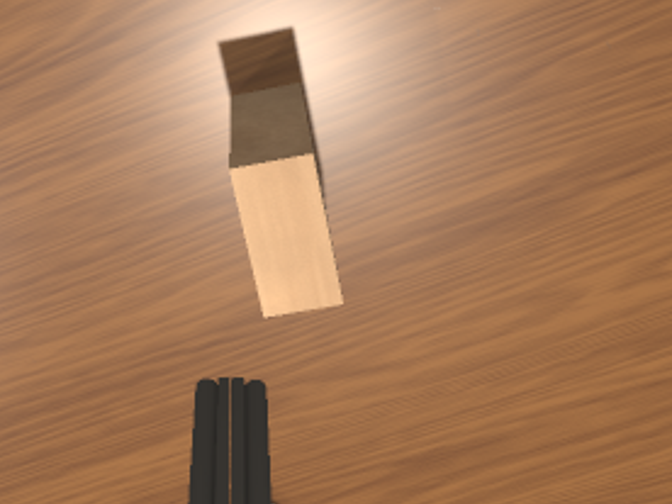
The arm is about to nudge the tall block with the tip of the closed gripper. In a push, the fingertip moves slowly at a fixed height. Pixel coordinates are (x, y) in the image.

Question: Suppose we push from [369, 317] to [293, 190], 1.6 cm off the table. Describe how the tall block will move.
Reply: It slides along with almost no turn.
